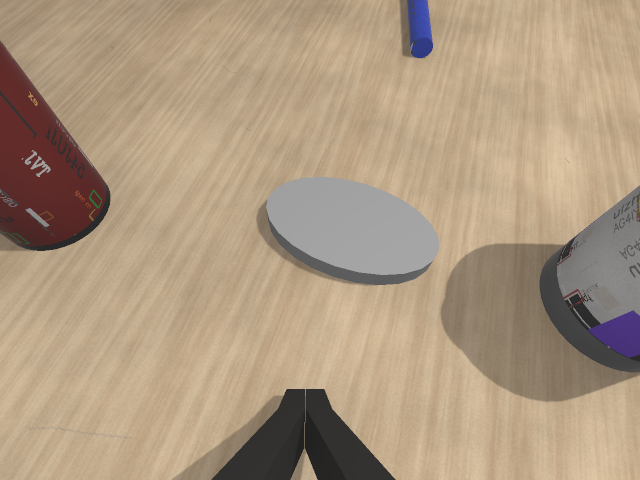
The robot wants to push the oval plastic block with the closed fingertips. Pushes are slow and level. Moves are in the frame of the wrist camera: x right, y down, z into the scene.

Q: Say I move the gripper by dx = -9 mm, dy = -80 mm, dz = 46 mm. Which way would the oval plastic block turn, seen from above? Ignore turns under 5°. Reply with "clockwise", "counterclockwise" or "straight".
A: clockwise

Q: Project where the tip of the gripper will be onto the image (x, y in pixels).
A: (291, 213)

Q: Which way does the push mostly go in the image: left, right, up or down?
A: up
